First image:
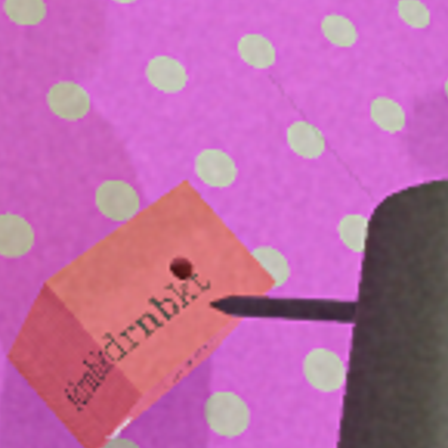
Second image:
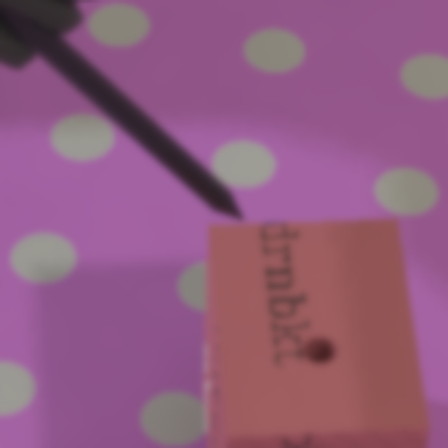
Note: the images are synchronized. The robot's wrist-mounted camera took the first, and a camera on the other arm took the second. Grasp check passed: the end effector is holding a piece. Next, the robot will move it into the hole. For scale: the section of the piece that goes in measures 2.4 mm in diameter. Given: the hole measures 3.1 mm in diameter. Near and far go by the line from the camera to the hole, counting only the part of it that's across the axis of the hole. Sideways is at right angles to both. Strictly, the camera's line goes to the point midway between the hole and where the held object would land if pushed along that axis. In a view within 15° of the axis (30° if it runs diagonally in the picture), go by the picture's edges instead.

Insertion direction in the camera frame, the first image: [-0.49, 0.42, 0.76]
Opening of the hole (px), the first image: (181, 268)
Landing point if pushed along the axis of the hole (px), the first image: (181, 337)
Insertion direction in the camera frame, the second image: [-0.04, 0.55, 0.83]
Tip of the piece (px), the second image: (242, 219)
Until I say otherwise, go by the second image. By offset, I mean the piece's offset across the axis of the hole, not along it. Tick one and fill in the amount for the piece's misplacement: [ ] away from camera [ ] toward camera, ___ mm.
Away from camera, 6 mm
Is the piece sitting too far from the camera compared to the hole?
Yes
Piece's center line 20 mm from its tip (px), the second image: (111, 101)
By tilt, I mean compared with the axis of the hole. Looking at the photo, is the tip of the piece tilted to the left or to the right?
To the right.
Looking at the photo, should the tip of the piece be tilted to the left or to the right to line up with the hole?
To the left.
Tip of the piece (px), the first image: (209, 304)
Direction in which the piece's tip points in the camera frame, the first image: [-0.84, -0.01, 0.55]
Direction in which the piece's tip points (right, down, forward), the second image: [0.51, 0.34, 0.79]
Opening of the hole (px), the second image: (319, 350)
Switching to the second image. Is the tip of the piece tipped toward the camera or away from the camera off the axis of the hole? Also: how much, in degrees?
12° away
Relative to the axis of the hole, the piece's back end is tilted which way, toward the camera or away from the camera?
Toward
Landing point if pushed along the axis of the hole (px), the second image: (239, 297)
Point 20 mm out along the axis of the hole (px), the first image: (238, 192)
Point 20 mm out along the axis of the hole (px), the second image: (332, 193)
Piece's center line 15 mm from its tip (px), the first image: (309, 309)
